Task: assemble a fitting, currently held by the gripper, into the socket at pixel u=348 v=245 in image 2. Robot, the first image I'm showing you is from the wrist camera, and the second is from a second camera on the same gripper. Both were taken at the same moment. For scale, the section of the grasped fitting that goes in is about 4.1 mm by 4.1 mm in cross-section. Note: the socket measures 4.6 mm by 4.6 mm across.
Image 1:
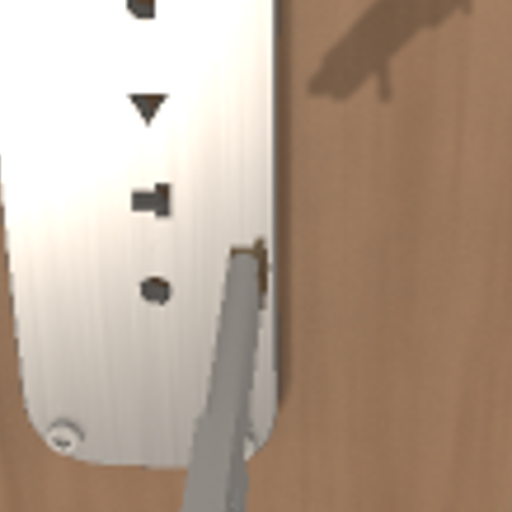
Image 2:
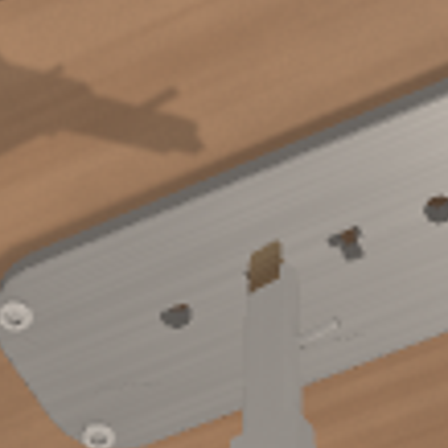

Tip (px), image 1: (249, 253)
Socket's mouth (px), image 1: (151, 200)
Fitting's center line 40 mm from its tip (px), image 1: (218, 484)
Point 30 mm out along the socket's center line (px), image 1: (116, 338)
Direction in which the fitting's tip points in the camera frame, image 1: [0.00, -0.47, 0.88]
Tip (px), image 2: (272, 257)
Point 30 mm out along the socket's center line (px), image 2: (358, 376)
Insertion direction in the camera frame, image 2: [0.01, -0.56, 0.83]
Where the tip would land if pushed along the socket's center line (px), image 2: (273, 180)
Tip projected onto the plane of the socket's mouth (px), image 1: (261, 169)
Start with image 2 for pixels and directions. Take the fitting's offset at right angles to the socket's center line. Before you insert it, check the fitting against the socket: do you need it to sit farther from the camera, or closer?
Farther
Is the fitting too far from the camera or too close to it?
Too close to the camera, by 10.8 mm.
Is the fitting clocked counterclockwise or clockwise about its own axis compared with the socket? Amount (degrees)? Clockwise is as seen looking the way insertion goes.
Unclear from this view: somewhere between 2.0° clockwise and 33.0° counterclockwise. A closer look or another angle would help.
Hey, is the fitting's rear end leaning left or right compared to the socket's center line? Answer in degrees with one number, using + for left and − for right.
-0.1
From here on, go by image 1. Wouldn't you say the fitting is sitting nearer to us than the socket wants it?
Yes
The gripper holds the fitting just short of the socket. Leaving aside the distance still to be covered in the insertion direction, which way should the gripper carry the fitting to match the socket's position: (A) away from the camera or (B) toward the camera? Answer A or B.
A
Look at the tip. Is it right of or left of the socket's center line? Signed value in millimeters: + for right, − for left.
12.6
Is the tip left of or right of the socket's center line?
Right
